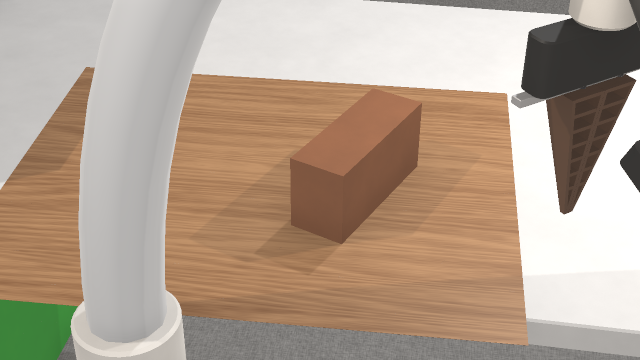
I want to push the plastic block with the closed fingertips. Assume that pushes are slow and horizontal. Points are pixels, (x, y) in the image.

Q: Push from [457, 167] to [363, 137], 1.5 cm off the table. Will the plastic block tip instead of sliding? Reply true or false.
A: false
